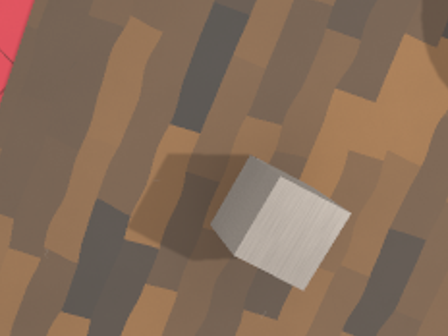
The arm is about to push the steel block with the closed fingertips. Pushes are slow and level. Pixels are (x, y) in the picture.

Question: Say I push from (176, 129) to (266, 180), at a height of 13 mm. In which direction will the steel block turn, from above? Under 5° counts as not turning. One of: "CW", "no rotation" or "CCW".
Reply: CW

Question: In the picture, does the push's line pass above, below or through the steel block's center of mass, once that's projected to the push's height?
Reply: Above it

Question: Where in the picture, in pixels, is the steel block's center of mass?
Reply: (275, 219)

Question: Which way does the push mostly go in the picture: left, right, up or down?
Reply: right
